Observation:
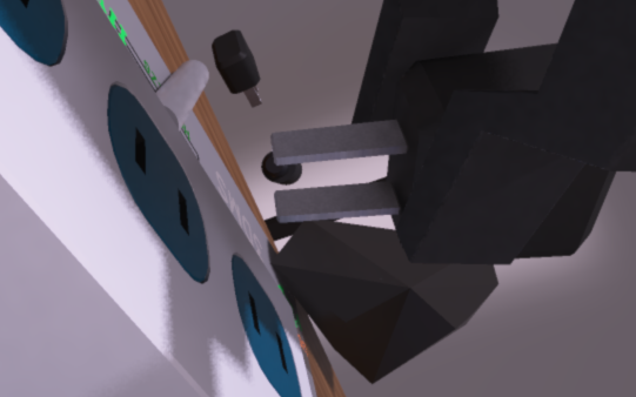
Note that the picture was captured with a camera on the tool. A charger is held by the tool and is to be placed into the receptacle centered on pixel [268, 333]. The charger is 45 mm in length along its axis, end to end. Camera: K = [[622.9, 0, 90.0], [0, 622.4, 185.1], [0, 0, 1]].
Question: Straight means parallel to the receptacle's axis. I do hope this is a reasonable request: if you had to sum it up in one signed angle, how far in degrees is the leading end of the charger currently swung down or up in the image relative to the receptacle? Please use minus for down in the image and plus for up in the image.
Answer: +15°
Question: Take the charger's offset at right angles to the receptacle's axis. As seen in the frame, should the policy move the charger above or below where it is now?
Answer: Below
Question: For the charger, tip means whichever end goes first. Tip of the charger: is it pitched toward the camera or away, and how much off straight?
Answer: Toward, 11°
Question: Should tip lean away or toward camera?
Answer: away
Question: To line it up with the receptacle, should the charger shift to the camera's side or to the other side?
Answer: the other side
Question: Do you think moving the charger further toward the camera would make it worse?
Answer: Yes
